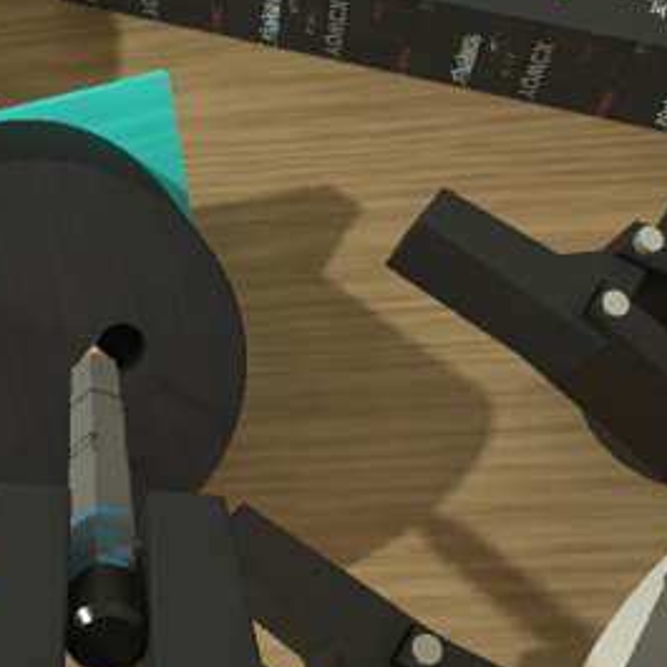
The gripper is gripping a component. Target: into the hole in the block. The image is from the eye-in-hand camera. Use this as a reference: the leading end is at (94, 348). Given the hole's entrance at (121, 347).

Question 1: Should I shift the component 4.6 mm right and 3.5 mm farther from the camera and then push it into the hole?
No. Tilt the component's tail end 4° right and 3° farther from the camera, pivoting on its leading end. Then make that move, and guide it straight in.
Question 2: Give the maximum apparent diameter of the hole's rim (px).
50
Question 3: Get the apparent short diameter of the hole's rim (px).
47
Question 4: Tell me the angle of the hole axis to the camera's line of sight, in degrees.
18
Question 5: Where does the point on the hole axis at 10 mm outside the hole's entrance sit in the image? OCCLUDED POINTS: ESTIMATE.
(127, 364)
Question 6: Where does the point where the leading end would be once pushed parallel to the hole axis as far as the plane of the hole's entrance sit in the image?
(91, 337)
